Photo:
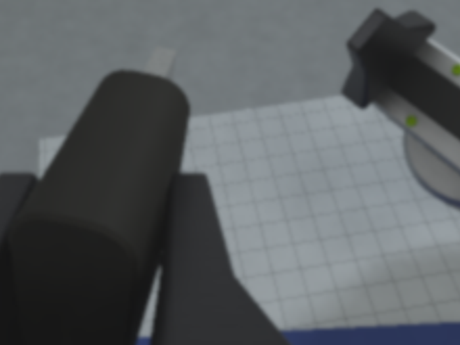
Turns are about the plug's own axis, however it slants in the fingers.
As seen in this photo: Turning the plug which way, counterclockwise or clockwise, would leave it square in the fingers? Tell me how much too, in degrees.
8 degrees counterclockwise

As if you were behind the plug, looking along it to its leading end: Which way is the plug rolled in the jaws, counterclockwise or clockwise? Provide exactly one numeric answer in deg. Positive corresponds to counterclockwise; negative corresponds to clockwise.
-8
